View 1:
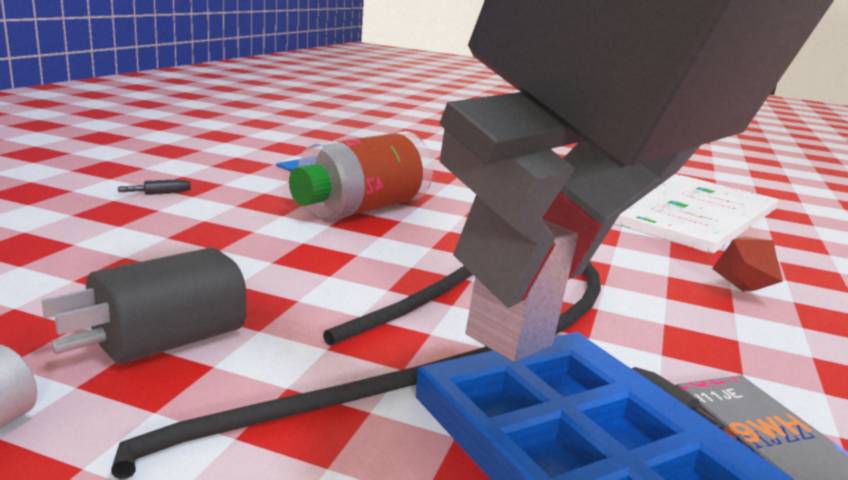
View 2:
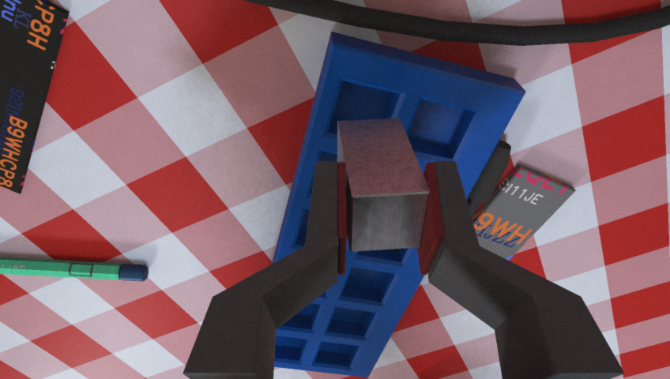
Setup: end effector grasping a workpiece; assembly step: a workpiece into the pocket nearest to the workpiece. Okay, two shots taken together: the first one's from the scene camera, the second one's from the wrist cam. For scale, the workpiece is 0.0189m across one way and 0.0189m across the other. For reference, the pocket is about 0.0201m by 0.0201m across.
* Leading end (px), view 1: [508, 340]
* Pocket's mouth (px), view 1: [498, 389]
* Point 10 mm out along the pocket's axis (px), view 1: [502, 361]
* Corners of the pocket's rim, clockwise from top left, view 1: [454, 379], [505, 366], [544, 399], [490, 414]
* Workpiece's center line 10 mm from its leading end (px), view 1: [514, 310]
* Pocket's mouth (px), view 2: [363, 115]
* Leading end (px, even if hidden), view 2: [367, 145]
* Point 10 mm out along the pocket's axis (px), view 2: [365, 129]
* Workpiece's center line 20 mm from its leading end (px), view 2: [377, 184]
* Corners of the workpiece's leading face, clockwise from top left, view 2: [338, 121], [398, 118], [393, 167], [338, 170]
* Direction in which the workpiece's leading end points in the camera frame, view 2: [-0.09, -0.61, 0.78]
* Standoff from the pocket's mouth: 18 mm
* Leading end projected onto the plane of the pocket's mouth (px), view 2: [362, 118]
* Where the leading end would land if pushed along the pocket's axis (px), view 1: [500, 391]
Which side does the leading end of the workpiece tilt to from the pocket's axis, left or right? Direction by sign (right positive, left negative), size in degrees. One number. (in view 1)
-3
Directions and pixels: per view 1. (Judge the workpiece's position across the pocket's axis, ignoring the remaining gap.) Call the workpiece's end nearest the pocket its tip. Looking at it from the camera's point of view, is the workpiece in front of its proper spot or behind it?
front
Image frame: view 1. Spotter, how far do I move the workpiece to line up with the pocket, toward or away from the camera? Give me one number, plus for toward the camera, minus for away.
-1 mm
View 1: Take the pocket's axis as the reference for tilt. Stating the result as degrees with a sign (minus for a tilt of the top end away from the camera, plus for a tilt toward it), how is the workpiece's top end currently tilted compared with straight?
-2°
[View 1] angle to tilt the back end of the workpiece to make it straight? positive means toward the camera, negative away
+2°
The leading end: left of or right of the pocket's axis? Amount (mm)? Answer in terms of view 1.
1 mm right
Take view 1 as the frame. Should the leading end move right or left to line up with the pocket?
Left
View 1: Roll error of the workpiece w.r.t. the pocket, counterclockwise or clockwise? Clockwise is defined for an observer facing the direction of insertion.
Counterclockwise
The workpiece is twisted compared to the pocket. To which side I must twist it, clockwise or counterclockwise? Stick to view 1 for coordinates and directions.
Clockwise
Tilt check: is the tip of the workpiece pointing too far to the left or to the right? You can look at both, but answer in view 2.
left
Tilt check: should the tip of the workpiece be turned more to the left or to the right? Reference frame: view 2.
right
